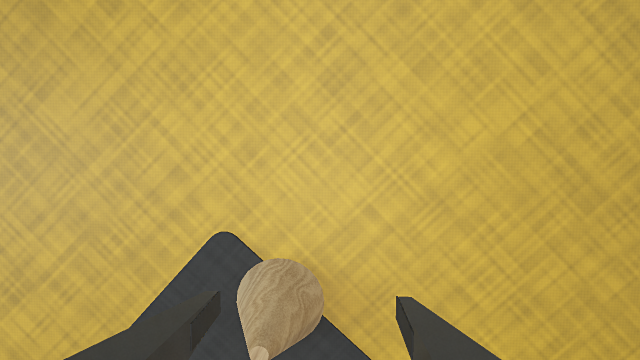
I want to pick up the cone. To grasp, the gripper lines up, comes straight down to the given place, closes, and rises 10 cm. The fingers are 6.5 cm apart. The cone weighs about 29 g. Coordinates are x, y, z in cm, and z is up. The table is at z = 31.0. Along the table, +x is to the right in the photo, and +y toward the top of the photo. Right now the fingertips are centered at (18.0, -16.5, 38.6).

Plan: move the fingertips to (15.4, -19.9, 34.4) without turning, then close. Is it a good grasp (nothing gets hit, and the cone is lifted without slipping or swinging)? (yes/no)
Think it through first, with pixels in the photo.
Open fingertips: (200, 330) and (327, 335)
Their height above the table: 3.4 cm
Way in: clear.
The fingers overlap it by 2.1 cm from their tips.
Width at the pads: 2.5 cm
Once gripped, the pads press on it about 20° from head-on.
Weight: about 29 g
Center of mass: (275, 314), 0.1 cm horizontally from the middle of where it's gripped
The pads can hold that.
Answer: yes

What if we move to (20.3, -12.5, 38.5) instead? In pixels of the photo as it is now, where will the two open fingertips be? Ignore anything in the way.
(281, 197) and (463, 200)

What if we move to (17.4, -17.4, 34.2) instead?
(240, 280) and (368, 284)

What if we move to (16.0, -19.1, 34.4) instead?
(213, 314) and (340, 319)
